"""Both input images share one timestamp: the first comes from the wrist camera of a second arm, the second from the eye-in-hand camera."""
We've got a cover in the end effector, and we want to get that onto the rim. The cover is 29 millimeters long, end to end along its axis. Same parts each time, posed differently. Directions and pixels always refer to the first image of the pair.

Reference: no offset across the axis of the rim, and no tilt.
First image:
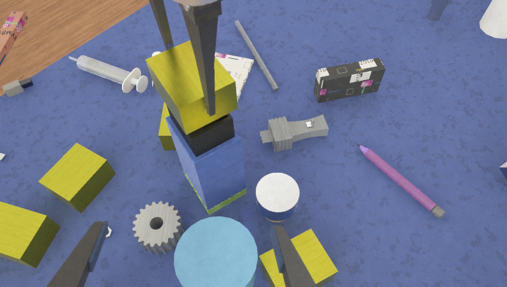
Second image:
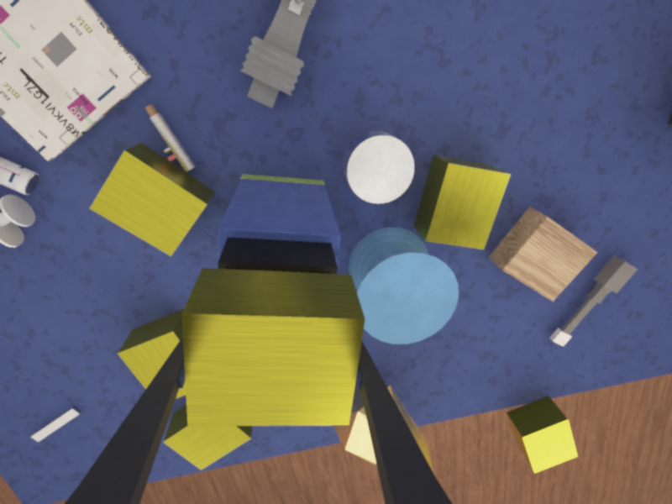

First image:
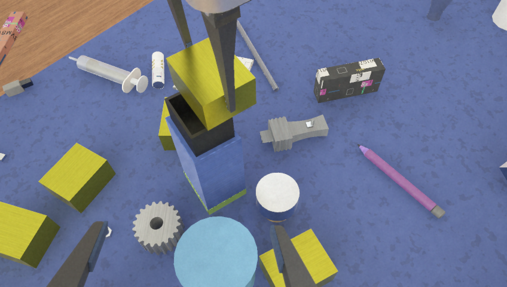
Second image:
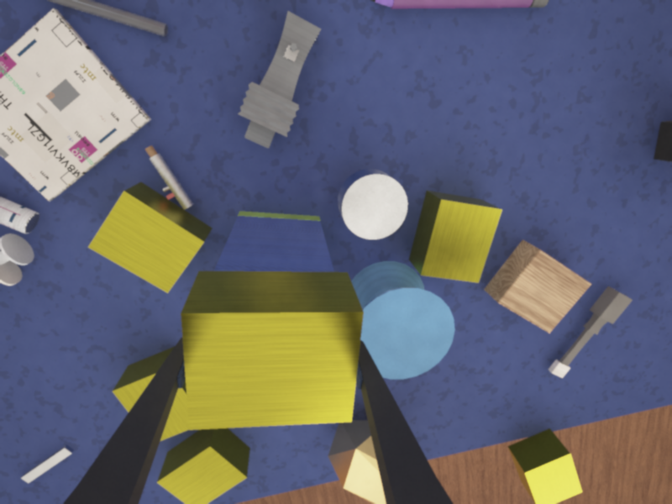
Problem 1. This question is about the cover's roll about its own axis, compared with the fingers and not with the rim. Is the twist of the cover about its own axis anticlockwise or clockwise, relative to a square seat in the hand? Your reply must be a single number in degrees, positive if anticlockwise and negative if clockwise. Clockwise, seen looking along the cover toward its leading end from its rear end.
2
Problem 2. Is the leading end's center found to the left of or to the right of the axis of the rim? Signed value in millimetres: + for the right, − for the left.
14.0
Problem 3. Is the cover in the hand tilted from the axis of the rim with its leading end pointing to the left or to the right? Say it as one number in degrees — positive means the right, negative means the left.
1
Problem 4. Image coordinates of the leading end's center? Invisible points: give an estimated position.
(214, 94)

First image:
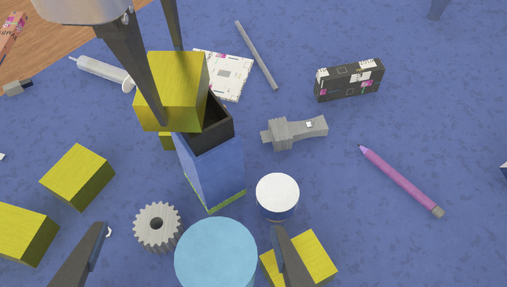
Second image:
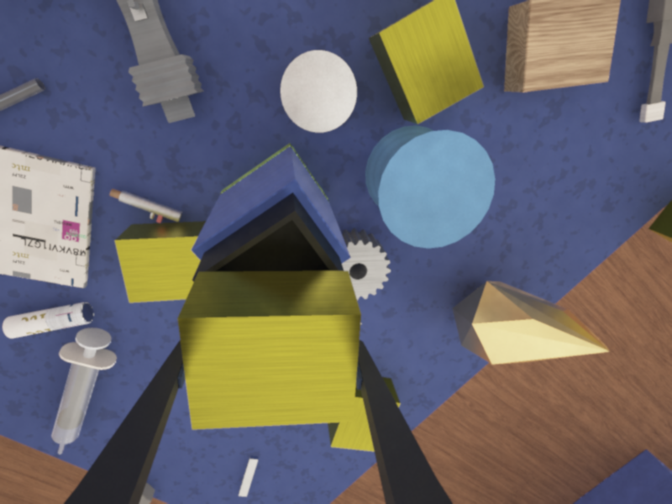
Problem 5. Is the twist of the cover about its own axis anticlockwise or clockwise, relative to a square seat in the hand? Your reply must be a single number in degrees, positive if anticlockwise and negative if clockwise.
3
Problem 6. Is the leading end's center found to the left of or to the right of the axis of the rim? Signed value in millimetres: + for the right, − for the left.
-13.1
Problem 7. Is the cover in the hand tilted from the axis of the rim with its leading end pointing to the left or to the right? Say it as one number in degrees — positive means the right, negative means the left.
0
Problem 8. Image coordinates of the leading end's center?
(178, 104)

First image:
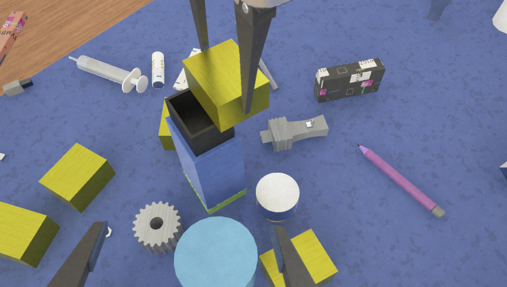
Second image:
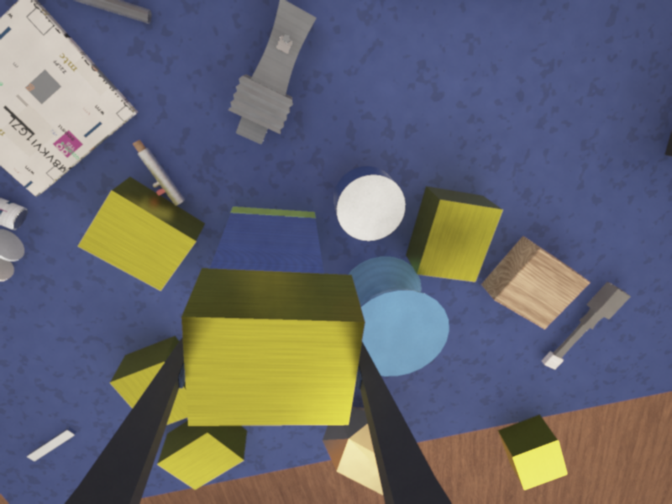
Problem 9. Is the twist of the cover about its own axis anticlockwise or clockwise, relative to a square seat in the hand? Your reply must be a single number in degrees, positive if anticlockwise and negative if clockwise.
0
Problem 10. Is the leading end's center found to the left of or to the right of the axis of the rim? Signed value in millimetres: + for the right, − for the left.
23.6
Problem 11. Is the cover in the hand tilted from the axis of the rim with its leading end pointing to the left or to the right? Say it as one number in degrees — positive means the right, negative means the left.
0
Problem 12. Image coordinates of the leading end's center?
(227, 97)

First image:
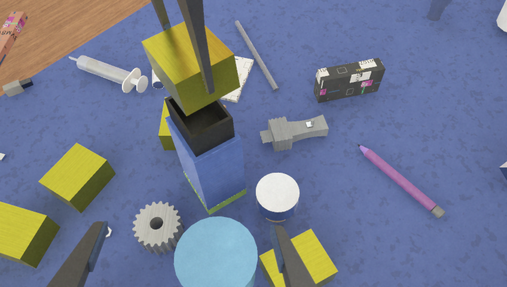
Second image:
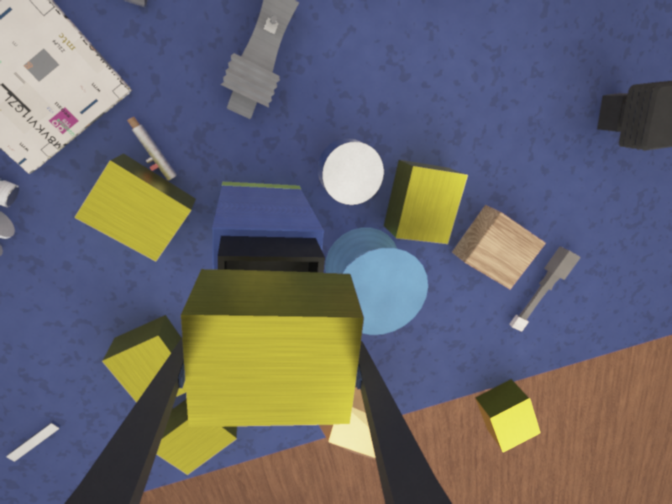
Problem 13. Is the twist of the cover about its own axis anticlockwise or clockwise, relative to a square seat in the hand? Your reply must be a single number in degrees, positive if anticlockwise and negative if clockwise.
1
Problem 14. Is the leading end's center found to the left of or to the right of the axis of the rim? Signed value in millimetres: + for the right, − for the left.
3.1
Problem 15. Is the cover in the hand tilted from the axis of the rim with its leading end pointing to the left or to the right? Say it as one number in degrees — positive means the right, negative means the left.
4
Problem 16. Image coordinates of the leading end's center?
(196, 80)
